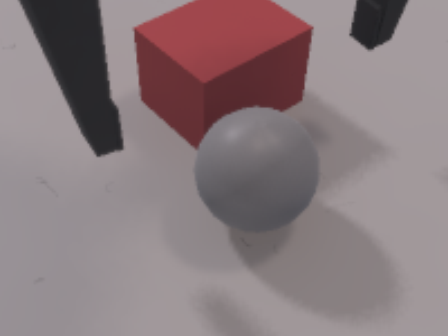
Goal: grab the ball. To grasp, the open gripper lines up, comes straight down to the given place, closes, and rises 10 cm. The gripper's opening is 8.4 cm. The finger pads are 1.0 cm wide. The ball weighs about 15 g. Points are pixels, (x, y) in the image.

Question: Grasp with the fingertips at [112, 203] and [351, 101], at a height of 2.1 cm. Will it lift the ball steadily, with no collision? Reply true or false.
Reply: true
